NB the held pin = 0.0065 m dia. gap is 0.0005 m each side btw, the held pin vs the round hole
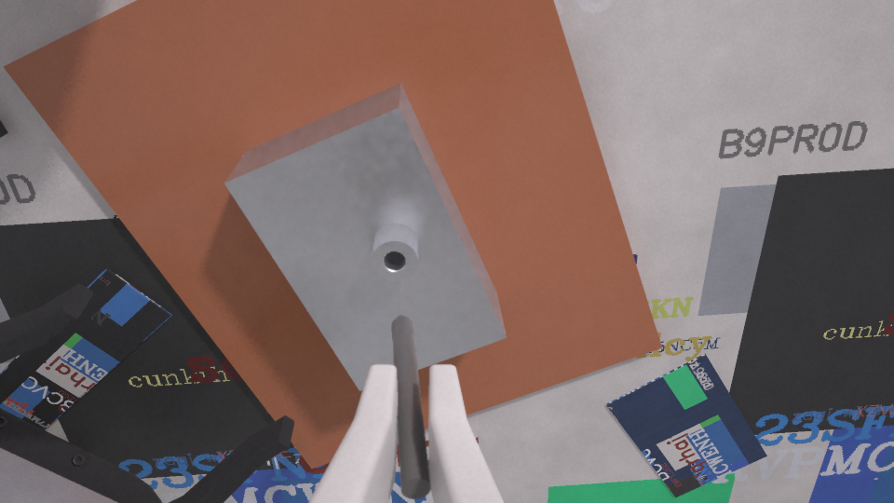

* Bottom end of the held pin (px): (401, 317)
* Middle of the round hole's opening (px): (394, 261)
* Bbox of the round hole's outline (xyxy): [383, 252, 405, 270]
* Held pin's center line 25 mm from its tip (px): (406, 370)
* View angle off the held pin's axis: 35°
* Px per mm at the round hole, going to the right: 3.0
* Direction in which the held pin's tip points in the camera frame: [-0.11, -0.48, 0.87]
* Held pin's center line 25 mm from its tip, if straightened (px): (400, 371)
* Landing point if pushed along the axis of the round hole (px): (402, 274)
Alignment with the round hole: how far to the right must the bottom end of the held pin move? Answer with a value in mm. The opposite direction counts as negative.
-2.9
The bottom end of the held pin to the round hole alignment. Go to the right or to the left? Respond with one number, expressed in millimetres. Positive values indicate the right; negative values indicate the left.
-2.9
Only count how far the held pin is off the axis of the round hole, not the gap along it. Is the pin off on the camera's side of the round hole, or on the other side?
the other side
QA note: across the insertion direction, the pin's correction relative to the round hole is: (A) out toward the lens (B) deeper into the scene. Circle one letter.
A
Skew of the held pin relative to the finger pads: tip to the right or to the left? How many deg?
Left, 6°
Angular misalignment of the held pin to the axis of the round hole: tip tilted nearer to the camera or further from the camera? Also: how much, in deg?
0°
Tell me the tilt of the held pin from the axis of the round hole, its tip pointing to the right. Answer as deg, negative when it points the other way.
-4
